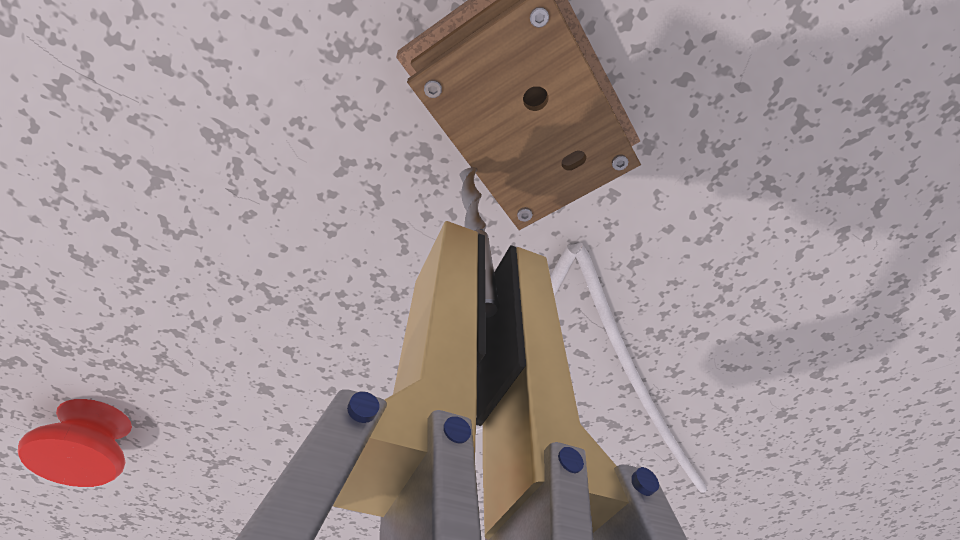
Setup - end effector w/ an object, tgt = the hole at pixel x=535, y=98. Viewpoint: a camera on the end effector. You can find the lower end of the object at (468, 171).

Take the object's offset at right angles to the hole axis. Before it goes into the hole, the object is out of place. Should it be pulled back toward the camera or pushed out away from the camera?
Pulled back
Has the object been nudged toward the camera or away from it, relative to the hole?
Away from it
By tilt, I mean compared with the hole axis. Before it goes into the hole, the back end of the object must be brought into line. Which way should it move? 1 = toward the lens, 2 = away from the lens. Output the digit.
1
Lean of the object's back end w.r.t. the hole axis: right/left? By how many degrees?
3° right
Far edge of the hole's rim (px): (536, 110)
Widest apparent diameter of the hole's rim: 26 px
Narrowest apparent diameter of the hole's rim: 24 px
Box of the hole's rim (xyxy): [523, 86, 548, 110]
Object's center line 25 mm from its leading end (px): (474, 217)
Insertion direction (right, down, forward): [-0.03, -0.64, 0.77]
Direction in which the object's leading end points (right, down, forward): [-0.08, -0.65, 0.76]
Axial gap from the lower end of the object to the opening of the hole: 5 mm
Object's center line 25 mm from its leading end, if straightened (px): (469, 215)
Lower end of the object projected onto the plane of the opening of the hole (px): (468, 164)
